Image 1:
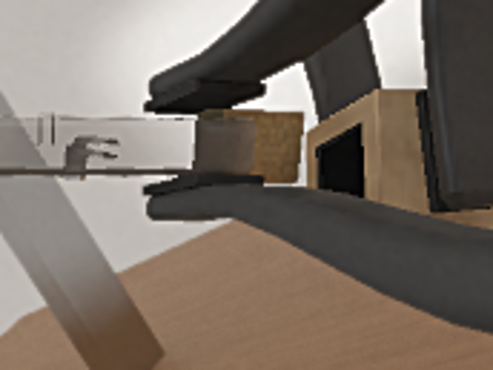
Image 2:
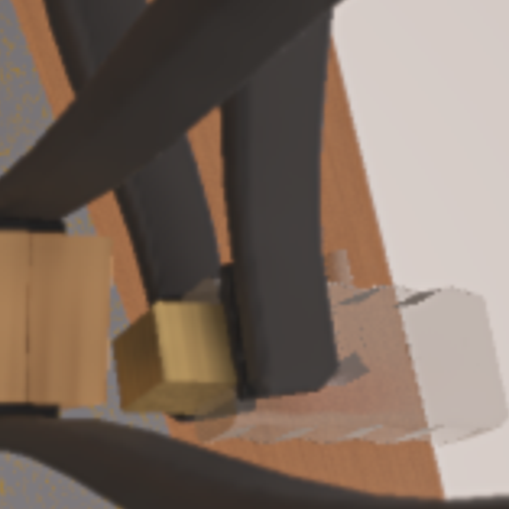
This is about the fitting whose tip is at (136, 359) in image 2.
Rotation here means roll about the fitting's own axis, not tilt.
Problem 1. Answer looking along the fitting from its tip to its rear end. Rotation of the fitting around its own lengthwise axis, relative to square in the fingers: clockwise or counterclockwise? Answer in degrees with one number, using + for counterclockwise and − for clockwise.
+10
